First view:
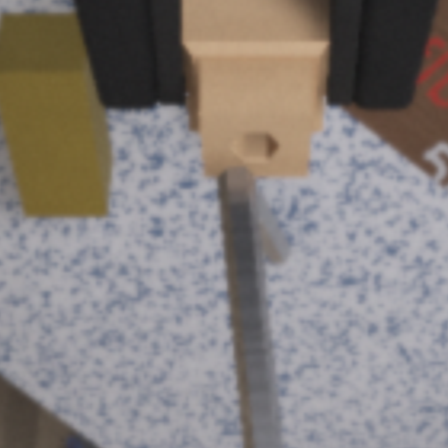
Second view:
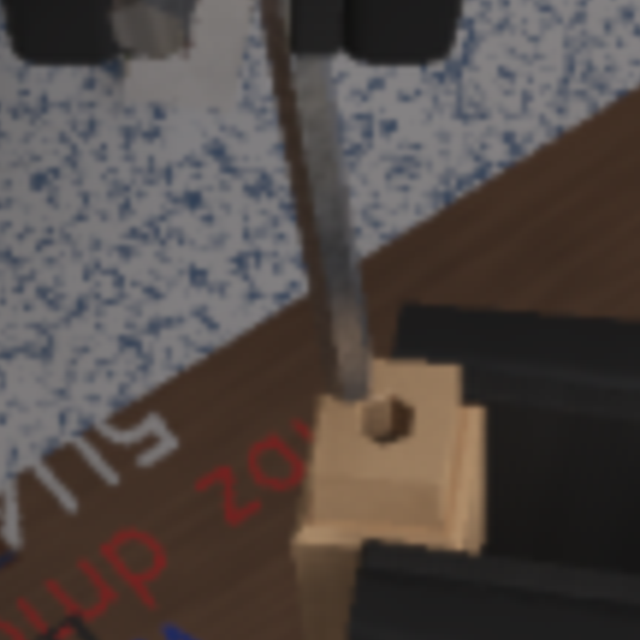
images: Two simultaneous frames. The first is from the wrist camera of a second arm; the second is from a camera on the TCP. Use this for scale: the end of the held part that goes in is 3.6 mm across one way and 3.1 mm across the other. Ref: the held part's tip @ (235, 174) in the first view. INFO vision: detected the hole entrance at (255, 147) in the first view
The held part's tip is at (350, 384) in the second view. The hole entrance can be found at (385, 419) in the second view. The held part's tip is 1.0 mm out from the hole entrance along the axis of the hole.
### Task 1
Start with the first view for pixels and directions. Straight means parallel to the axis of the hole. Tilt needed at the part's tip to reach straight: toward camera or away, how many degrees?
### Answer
Away, 2°

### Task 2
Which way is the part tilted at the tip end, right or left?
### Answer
Left

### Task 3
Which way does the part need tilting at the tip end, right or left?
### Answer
Right

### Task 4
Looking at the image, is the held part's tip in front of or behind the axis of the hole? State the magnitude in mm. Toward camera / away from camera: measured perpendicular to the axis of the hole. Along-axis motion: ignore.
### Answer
2.8 mm behind

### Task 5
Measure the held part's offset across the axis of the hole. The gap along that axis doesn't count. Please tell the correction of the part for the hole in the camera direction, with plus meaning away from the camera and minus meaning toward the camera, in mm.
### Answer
-2.8 mm

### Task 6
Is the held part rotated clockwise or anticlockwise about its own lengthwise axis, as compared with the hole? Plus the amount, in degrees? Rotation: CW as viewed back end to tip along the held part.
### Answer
Hard to tell from this view: probably between 21° clockwise and 7° anticlockwise. A closer look or another angle would help.
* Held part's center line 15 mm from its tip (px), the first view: (250, 323)
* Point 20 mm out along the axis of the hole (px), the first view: (255, 349)
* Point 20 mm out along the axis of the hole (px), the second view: (374, 215)
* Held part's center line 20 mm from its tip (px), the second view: (321, 202)
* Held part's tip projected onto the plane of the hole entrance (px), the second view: (351, 393)
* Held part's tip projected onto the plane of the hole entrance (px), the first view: (235, 165)

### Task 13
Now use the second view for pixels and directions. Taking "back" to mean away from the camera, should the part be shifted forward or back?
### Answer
forward

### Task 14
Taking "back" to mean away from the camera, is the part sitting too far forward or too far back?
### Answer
too far back
